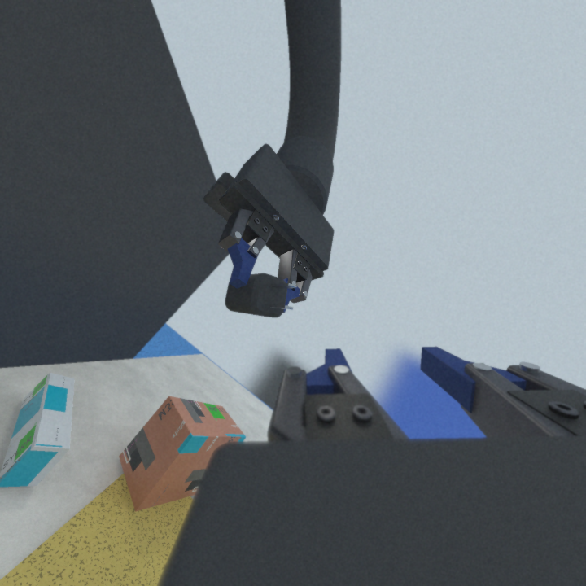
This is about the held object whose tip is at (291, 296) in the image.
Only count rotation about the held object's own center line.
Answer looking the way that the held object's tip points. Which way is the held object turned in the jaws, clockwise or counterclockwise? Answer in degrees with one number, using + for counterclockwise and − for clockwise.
-20
